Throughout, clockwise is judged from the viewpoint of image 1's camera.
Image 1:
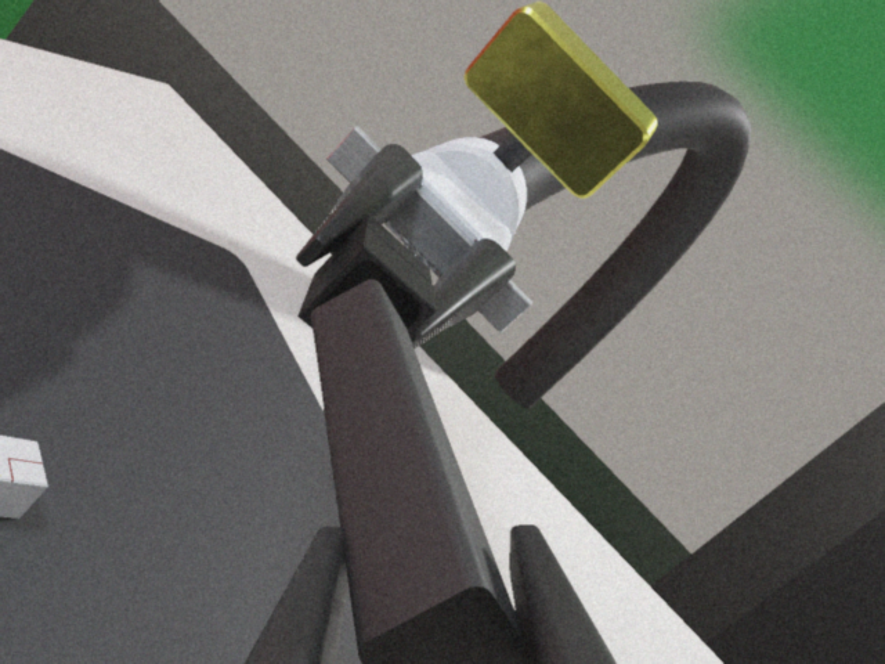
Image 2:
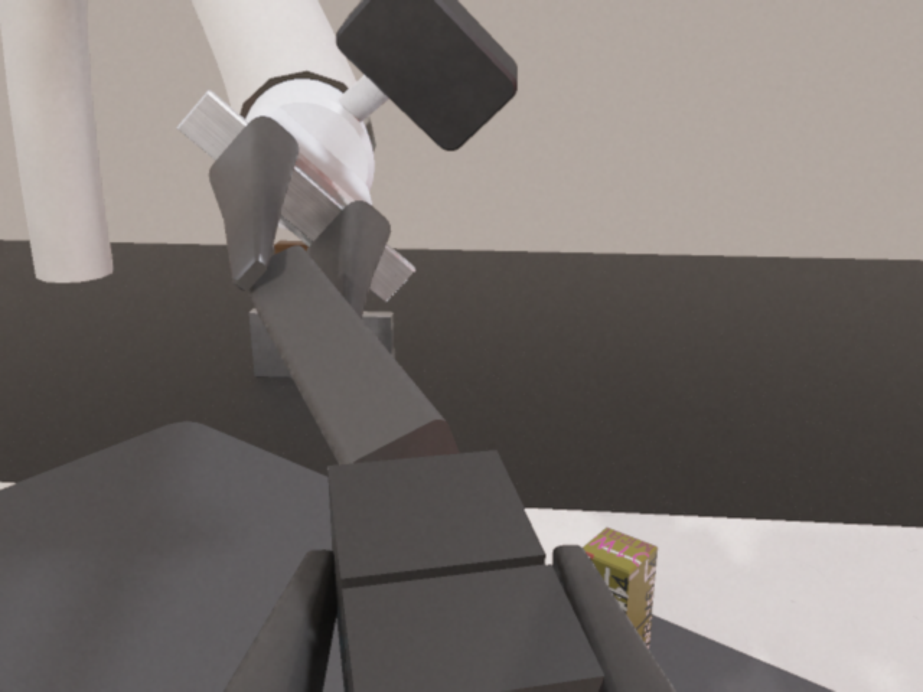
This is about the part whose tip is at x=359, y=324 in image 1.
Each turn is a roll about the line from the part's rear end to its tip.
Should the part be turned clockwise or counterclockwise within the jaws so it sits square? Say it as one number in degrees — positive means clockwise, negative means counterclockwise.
26
